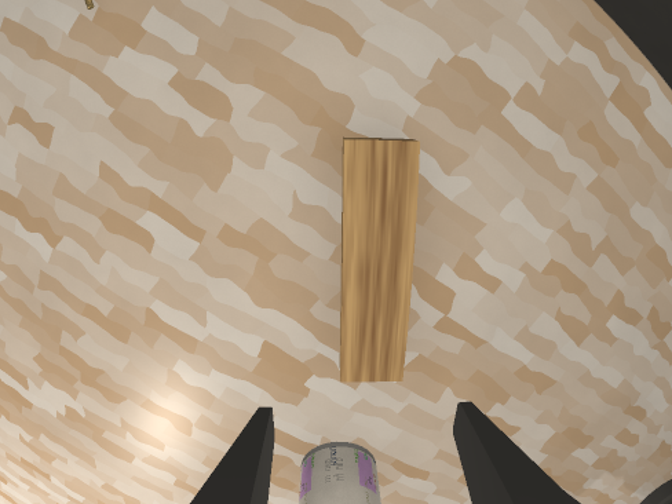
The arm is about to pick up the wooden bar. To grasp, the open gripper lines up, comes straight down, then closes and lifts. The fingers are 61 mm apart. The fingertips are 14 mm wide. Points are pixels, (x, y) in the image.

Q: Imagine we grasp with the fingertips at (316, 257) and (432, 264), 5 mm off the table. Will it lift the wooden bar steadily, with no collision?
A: Yes
